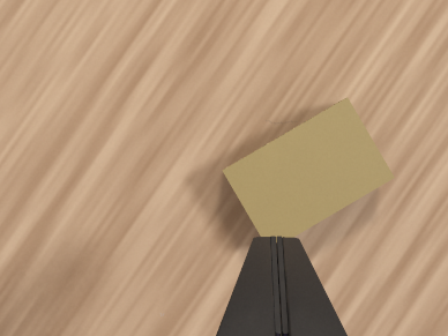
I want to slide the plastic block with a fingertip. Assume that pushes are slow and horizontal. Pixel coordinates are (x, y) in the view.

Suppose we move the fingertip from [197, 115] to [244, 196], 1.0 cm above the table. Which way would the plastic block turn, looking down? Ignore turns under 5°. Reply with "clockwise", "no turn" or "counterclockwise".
counterclockwise
